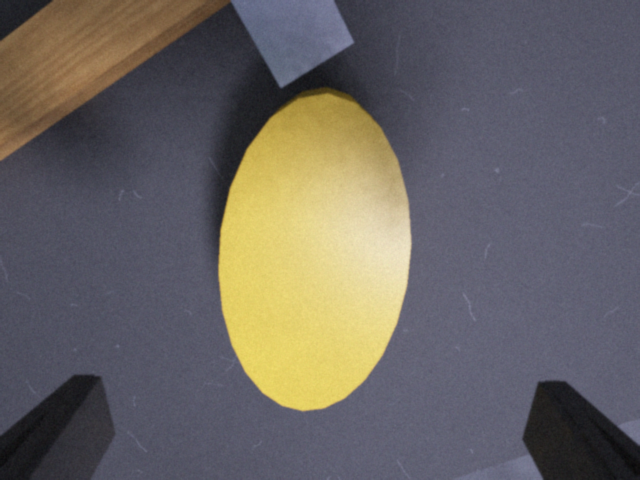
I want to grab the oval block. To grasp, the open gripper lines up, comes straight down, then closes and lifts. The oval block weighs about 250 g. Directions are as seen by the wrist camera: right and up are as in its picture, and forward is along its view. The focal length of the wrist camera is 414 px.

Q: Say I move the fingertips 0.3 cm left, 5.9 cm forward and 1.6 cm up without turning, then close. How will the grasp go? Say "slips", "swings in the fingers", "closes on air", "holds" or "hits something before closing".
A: closes on air

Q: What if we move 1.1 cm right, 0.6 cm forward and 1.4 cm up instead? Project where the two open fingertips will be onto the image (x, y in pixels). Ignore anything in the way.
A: (165, 339) and (561, 344)

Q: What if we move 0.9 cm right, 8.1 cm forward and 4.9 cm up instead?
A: (228, 212) and (452, 215)

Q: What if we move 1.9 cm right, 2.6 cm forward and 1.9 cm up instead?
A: (221, 305) and (549, 309)

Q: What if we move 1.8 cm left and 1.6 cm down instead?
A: (29, 473) and (447, 479)

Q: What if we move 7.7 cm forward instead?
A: (204, 330) and (434, 333)
